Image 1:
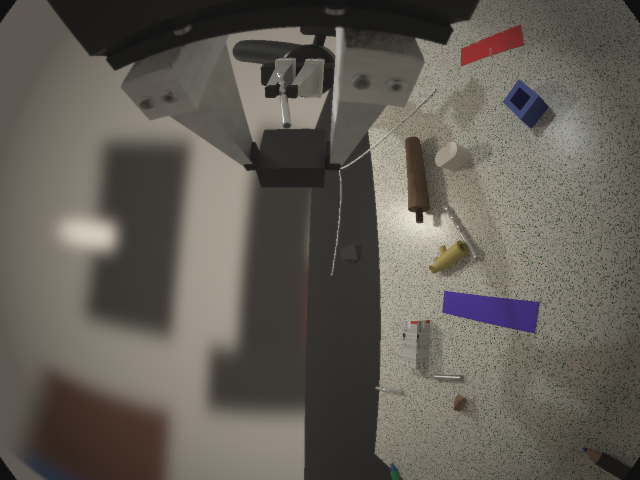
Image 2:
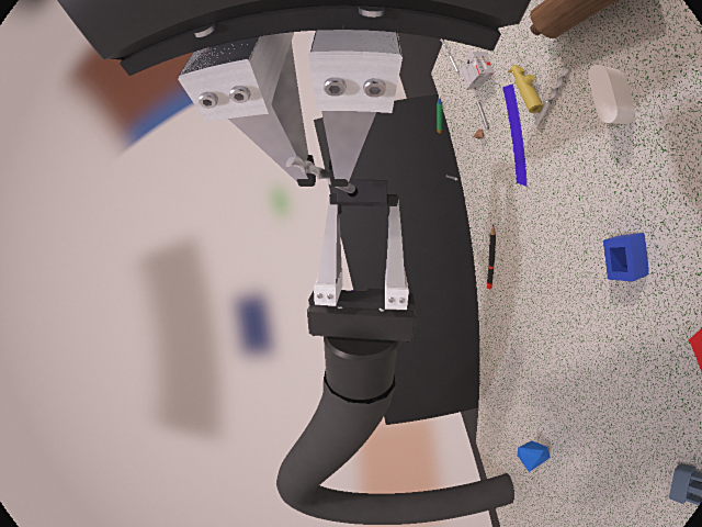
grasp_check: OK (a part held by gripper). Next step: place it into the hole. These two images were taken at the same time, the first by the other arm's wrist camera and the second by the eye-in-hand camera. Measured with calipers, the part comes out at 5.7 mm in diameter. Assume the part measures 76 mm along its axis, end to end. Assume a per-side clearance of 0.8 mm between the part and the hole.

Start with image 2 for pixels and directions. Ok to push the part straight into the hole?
No. Swing the part's back end 10.1° right, pivoting on its leading end. Then push it straight in.

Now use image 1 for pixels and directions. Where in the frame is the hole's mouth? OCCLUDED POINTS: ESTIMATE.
(284, 137)

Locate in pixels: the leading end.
(286, 125)

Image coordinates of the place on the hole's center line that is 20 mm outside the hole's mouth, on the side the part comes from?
(287, 117)

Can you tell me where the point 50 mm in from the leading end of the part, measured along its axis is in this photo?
(282, 87)

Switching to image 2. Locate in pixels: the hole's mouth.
(352, 191)

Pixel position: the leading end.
(351, 188)

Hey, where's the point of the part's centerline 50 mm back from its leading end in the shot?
(319, 173)

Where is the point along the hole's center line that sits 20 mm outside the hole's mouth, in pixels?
(348, 187)

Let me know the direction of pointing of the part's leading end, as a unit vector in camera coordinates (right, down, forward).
[0.29, -0.12, 0.95]

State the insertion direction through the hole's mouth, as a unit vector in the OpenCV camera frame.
[0.11, -0.14, 0.98]

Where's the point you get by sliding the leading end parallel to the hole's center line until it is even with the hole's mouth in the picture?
(352, 191)

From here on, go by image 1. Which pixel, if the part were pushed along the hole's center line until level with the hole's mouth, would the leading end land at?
(284, 138)
